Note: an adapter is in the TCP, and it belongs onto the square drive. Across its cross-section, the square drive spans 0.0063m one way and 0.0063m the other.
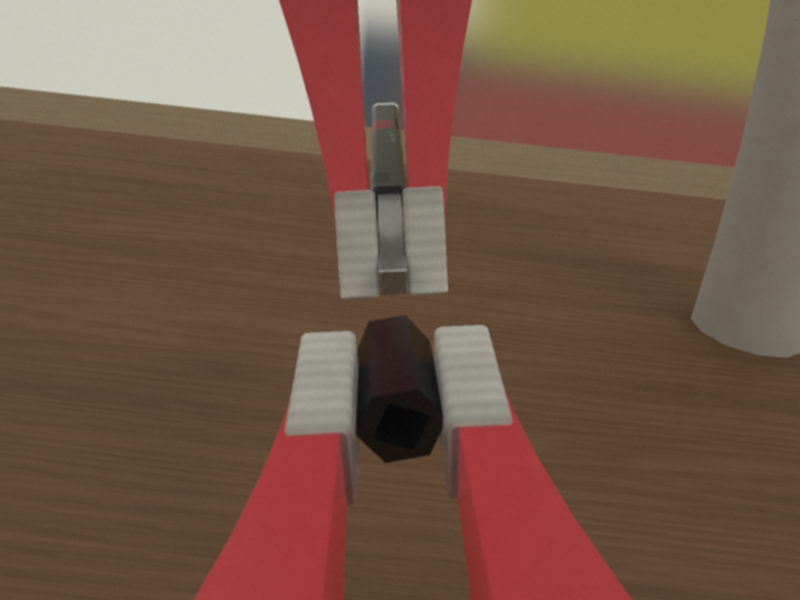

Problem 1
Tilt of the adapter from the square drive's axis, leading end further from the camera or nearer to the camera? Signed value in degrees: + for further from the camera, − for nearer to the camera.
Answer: 7
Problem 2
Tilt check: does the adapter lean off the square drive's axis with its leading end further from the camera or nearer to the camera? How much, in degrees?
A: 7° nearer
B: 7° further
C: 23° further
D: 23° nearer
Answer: B
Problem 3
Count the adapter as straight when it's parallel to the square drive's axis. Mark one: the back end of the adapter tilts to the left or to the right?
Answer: right
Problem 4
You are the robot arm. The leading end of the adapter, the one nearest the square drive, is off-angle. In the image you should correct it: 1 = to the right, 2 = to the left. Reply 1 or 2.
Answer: 1
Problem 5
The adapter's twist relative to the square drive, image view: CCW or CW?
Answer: CW
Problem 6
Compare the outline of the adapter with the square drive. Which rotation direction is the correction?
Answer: Counterclockwise
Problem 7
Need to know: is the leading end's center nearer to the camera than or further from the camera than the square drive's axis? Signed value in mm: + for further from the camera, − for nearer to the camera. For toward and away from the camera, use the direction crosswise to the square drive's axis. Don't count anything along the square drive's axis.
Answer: -2
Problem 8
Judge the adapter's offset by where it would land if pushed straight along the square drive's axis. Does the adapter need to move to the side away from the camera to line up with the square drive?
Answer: Yes
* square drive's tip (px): (393, 282)
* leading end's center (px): (392, 346)
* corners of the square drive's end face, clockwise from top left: (378, 270), (407, 269), (408, 294), (379, 295)
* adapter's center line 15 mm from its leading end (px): (397, 389)
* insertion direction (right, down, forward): [-0.04, -0.51, 0.86]
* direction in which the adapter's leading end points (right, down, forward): [-0.08, -0.40, 0.91]
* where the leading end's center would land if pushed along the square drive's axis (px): (390, 276)
